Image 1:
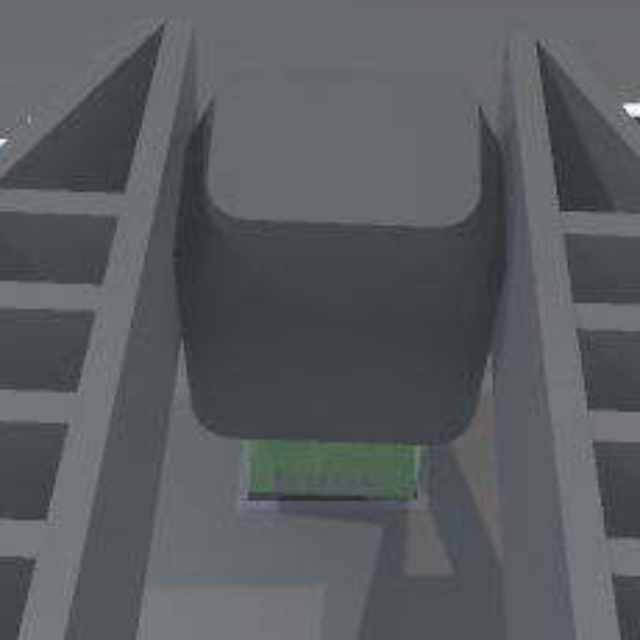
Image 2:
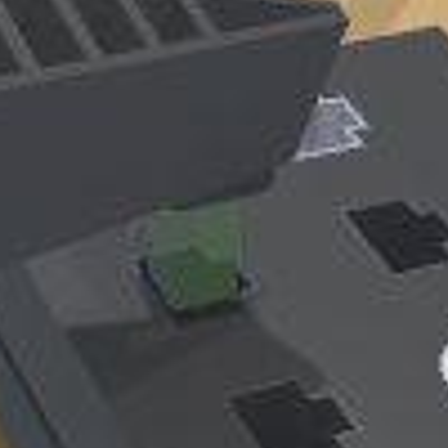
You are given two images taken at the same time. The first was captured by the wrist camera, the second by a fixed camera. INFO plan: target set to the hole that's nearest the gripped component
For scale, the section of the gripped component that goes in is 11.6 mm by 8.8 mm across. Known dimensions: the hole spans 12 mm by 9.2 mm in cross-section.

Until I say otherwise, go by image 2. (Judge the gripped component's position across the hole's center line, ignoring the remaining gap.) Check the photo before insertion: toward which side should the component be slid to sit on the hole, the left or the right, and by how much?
The right, 0.7 mm
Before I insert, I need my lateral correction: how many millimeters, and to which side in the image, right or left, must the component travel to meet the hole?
0.7 mm, right
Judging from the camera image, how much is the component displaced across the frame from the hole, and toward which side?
0.7 mm toward the left
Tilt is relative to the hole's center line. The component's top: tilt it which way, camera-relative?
Away from the camera.
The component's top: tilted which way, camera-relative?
Toward the camera.
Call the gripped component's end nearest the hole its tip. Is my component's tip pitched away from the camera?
Yes.
